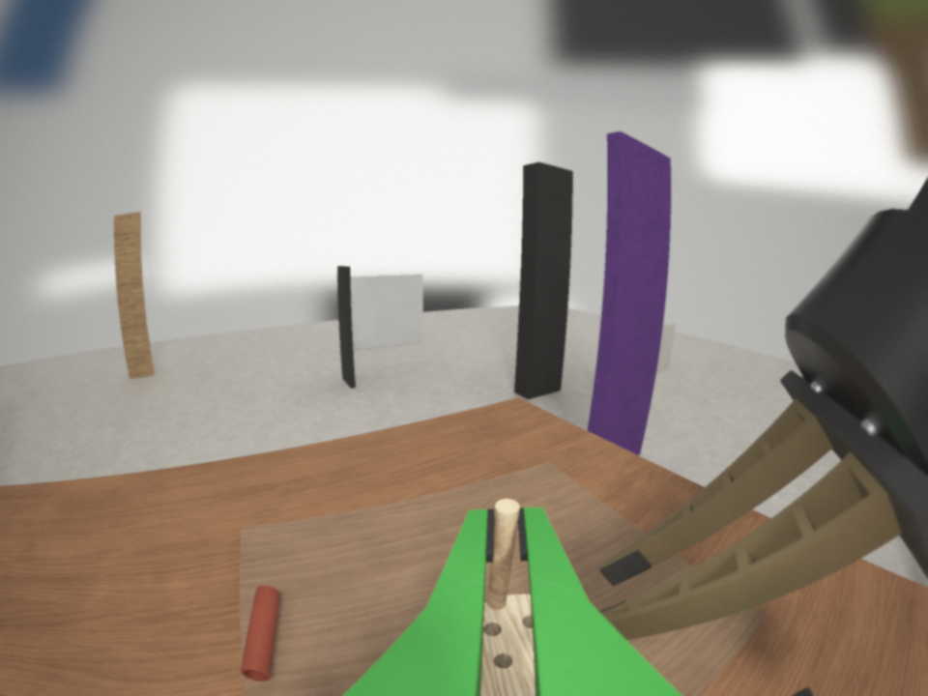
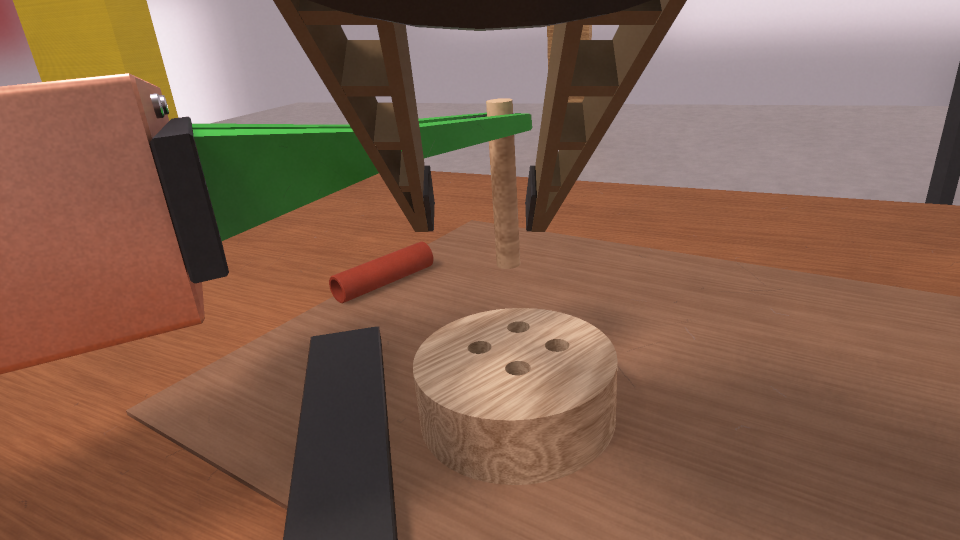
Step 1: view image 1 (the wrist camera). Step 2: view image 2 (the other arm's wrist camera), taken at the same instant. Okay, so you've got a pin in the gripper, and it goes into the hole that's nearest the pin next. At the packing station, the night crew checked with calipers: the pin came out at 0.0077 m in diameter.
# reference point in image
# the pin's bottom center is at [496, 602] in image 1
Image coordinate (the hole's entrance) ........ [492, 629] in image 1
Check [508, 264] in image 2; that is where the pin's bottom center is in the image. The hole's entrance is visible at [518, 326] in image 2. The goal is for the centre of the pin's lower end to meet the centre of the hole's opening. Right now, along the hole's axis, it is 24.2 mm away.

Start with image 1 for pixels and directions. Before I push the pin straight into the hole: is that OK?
Not yet. Shift the pin 2.4 mm farther from the camera. Then guide it straight in.
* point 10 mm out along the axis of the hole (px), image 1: [494, 617]
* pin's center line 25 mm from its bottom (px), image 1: [501, 562]
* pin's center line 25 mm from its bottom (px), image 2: [504, 190]
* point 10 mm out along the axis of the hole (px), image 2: [517, 301]
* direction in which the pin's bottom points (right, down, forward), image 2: [0.07, 0.91, 0.41]
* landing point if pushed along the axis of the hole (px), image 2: [512, 328]
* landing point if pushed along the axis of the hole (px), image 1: [492, 633]
